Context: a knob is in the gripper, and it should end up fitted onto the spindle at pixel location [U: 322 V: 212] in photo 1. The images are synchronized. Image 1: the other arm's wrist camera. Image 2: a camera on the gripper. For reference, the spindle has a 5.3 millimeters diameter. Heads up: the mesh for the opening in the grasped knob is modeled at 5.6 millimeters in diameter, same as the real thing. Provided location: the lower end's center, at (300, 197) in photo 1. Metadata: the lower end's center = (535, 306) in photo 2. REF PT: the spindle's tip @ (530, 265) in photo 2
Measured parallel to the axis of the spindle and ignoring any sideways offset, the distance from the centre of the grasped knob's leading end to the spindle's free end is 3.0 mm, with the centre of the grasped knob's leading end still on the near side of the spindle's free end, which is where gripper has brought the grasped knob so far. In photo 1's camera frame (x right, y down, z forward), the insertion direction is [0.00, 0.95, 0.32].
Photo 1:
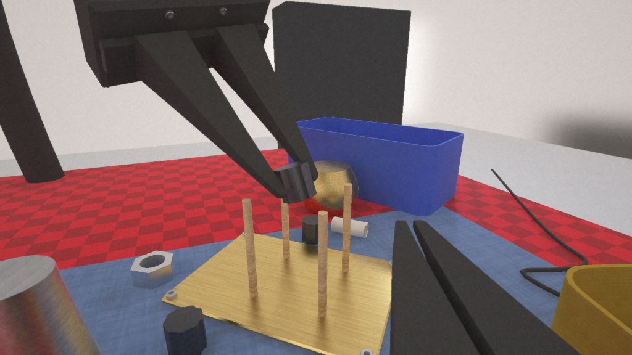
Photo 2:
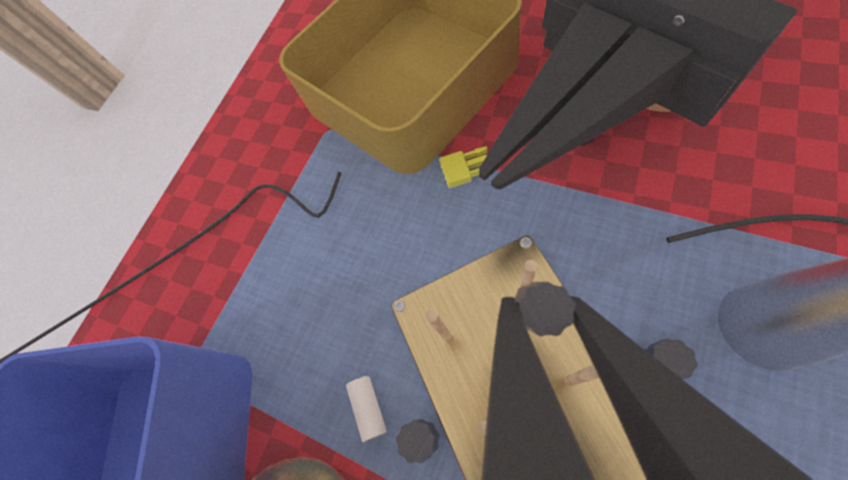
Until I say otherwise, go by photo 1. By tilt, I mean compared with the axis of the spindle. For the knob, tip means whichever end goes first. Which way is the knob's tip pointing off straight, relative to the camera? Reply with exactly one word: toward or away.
toward
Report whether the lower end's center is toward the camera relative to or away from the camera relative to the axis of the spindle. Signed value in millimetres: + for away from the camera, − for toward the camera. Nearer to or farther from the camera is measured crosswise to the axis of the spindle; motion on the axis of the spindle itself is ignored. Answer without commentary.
+14
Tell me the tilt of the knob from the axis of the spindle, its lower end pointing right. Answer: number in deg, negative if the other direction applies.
+15
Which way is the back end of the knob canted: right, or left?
It's canted left.
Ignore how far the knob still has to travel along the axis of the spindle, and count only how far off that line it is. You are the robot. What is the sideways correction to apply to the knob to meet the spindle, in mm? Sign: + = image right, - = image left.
+13 mm
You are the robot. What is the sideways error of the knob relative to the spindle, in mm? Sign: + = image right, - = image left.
-13 mm
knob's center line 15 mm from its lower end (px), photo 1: (292, 173)
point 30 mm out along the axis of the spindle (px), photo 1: (323, 158)
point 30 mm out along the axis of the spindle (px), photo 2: (536, 238)
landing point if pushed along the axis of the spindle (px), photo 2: (535, 308)
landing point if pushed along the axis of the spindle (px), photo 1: (300, 202)
